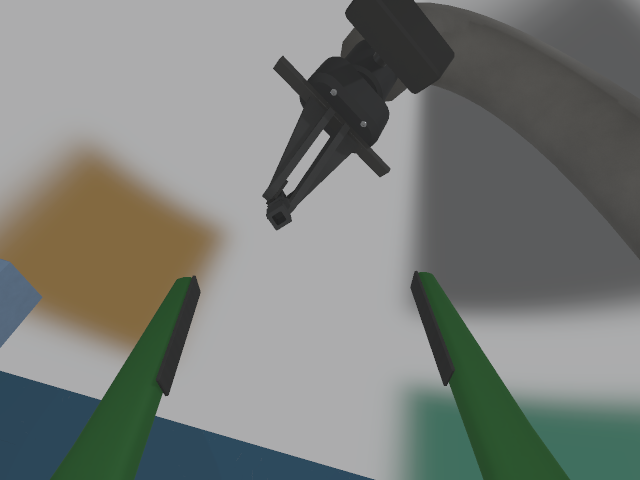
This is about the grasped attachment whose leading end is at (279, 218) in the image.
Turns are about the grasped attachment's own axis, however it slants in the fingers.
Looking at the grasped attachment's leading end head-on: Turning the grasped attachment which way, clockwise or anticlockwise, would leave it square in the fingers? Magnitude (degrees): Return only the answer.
anticlockwise, 16°
